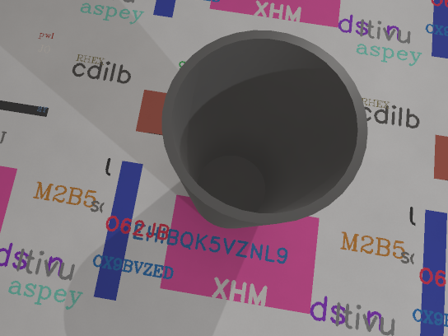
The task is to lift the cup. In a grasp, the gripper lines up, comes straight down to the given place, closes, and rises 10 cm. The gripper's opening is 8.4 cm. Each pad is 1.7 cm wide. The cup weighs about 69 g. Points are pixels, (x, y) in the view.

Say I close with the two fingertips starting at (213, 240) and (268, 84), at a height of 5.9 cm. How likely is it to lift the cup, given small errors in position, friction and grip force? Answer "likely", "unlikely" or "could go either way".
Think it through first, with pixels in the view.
Way in: clear.
The fingers overlap it by 4.9 cm from their tips.
Width at the pads: 6.8 cm
Once gripped, the pads press on it head-on.
Weight: about 69 g
Center of mass: (241, 166), 0.1 cm horizontally from the middle of where it's gripped
The pads can hold that.
Answer: likely
